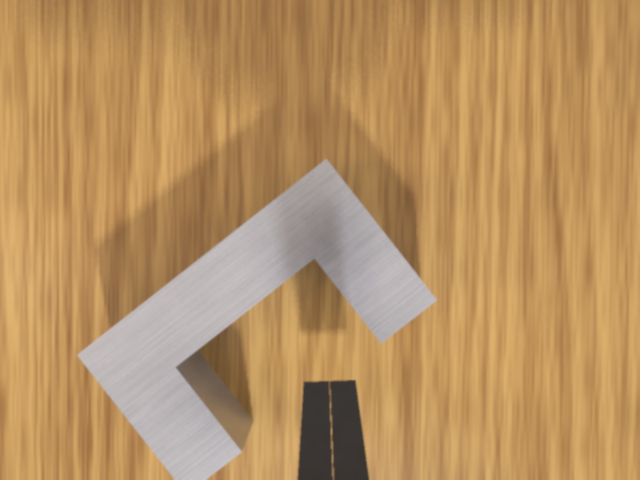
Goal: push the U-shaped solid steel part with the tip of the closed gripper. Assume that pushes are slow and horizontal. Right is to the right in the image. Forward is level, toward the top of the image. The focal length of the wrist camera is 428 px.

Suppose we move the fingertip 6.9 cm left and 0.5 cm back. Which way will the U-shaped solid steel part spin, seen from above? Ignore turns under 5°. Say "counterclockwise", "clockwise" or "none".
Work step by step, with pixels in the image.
The push goes from (330, 396) to (84, 414).
In the image, it goes mostly left.
The center of mass is at (251, 307). Projected to the push's height, it's at (248, 310).
The push's line passes below the center of mass.
Pushing left, below the center of mass, turns it clockwise.
Answer: clockwise

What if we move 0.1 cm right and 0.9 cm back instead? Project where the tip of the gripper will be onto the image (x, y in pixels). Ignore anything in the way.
(335, 428)
